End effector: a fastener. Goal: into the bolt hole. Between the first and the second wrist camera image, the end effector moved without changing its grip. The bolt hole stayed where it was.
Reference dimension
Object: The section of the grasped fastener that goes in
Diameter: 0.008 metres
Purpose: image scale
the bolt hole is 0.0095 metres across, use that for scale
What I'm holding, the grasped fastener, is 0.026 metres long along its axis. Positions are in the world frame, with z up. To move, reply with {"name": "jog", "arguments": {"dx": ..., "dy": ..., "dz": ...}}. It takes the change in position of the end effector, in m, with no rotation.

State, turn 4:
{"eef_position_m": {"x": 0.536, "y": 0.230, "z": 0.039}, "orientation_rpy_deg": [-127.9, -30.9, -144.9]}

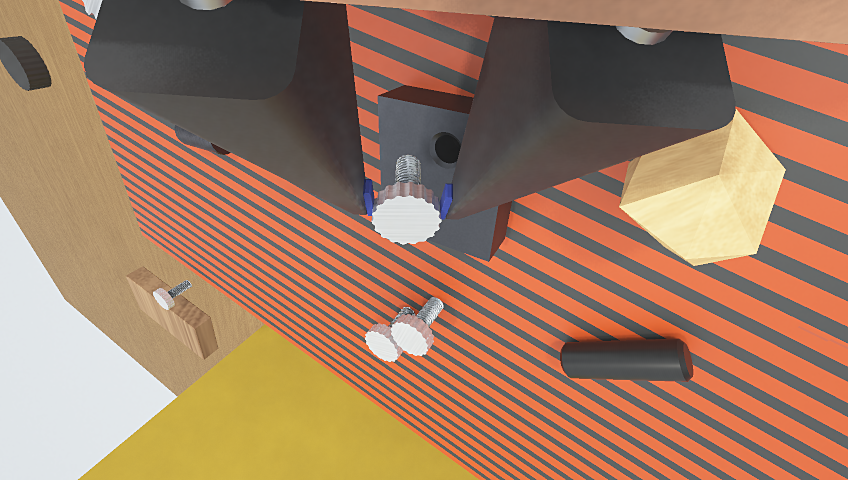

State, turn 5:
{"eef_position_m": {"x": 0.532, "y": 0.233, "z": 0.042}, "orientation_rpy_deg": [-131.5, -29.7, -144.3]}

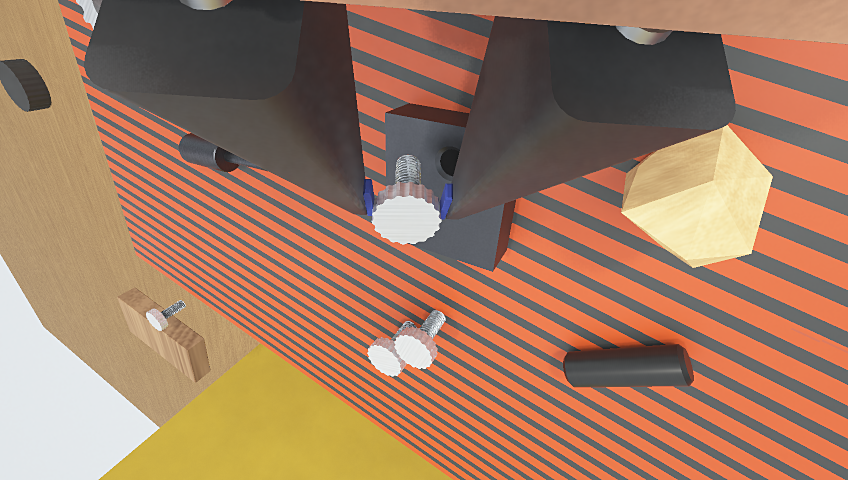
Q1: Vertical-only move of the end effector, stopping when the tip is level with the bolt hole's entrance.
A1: {"name": "jog", "arguments": {"dx": 0.000, "dy": 0.000, "dz": -0.010}}
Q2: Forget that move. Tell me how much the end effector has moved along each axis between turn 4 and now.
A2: {"x": -0.004, "y": 0.003, "z": 0.003}
